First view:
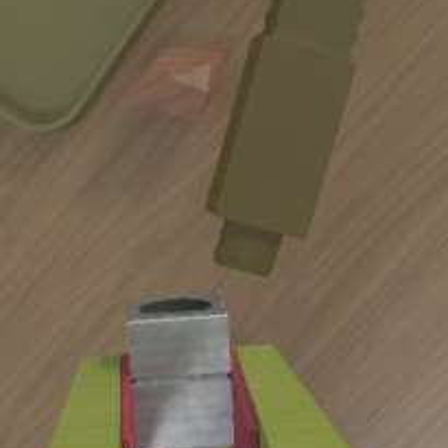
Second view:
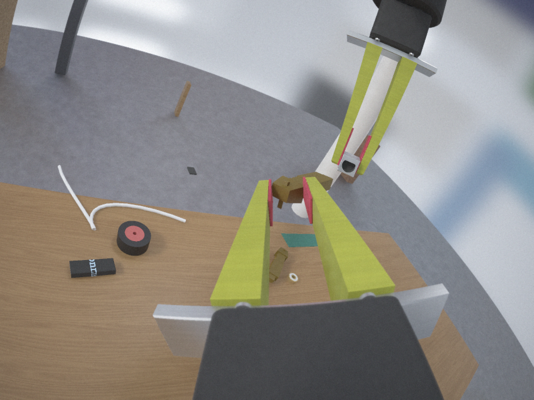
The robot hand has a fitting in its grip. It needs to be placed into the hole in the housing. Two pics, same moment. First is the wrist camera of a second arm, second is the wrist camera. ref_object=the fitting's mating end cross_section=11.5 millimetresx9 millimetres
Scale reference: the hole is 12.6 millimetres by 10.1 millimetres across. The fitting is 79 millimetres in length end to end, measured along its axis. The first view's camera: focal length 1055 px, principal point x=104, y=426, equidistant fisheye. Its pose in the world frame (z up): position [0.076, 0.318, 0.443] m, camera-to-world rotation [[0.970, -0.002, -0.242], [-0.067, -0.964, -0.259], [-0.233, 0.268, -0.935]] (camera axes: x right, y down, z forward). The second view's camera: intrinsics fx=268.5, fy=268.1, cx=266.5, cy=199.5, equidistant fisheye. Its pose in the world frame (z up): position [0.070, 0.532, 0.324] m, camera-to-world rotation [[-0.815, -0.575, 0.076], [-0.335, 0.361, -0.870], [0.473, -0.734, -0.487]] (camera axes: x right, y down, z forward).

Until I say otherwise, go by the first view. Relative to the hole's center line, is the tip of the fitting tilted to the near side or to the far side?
near side

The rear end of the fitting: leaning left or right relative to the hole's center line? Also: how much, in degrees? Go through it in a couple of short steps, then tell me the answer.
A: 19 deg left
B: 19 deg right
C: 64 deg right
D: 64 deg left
Tip at x=241, y=268
30 mm back along its center line: x=285, y=116
If it were straight, that would be at x=231, y=109
The difference has a component of 53.7 px right
At about 5.41 px/mm, that's 53.7 / 5.41 = 9.9 mm
Its rear end leans asin(9.9 / 30) = 19° that way, so its tip points left
Answer: B

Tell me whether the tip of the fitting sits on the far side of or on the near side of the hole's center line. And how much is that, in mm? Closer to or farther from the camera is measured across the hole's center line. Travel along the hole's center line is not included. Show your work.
Tip at x=241, y=268, hole at x=175, y=306
Gap along the axis ≈ 2.0 mm
Pushed straight in, it lands at x=242, y=279
Its miss has a component of 24.0 px to the far side
Scale that way ≈ 1.17 px/mm
Offset = 24.0 / 1.17 = 20.5 mm
Answer: 20.5 mm to the far side

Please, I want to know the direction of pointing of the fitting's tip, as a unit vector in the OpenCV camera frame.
[-0.25, 0.92, 0.30]

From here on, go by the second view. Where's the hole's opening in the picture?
x=348, y=165

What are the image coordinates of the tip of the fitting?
x=326, y=179

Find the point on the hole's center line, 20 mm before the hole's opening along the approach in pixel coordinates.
x=348, y=170

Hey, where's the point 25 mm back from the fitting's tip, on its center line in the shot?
x=315, y=182

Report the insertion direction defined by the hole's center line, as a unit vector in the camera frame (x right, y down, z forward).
[0.30, -0.31, 0.90]

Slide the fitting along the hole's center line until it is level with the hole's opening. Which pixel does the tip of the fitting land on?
x=327, y=178

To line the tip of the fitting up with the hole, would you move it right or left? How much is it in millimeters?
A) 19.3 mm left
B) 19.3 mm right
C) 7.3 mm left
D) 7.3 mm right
B

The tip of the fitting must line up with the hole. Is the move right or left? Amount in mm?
19.3 mm right
